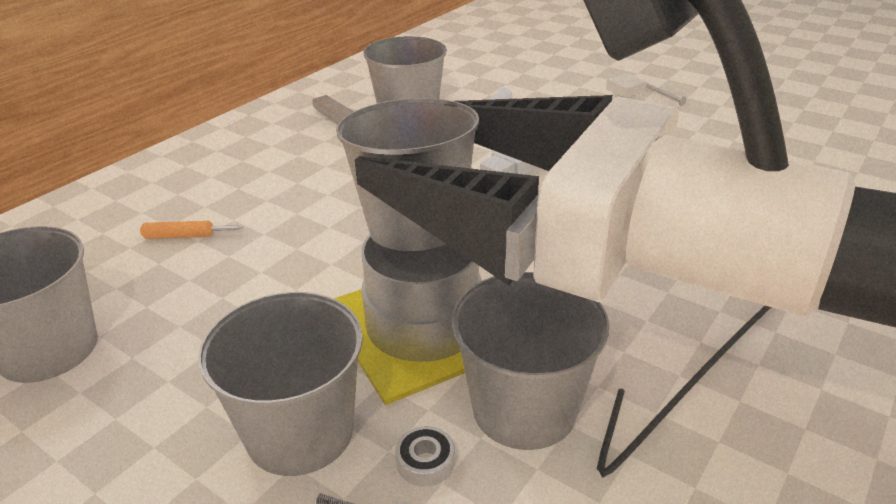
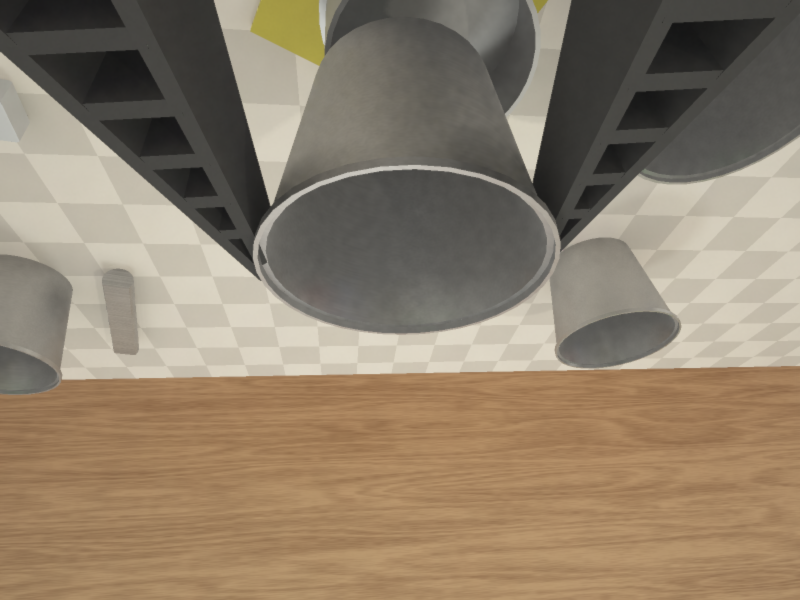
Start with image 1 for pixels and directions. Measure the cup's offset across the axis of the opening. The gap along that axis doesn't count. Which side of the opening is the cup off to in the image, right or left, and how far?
Left, 0.9 mm
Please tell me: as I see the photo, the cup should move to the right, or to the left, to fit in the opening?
To the right
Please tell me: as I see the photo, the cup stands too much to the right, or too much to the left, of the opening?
Too much to the left
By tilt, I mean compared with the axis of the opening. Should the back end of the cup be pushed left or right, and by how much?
Right, 2.2°
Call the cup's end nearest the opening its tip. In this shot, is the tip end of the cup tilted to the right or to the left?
It's tilted to the right.
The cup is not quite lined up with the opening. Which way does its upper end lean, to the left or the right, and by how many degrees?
To the left, 2.2°
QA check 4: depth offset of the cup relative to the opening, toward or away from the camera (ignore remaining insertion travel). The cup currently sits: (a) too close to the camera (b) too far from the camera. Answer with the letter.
b
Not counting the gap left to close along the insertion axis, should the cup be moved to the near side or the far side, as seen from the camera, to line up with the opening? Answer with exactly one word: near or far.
near
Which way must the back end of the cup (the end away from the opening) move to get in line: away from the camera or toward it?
Toward it
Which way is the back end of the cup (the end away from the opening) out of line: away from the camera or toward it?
Away from the camera
